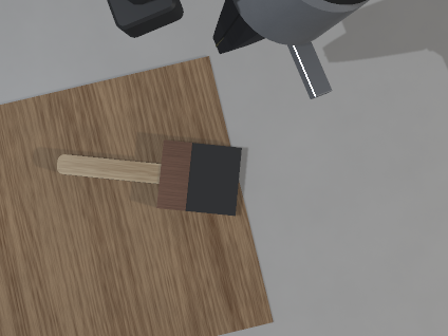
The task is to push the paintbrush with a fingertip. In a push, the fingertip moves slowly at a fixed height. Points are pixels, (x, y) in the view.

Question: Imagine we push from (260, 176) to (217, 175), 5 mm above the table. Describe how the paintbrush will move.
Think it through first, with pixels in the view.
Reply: In the view, it goes mostly left.
The center of mass is at (169, 175).
The push's line passes through the center of mass.
Pushing left, through the center of mass, slides it with almost no turn.
Answer: It slides along with almost no turn.
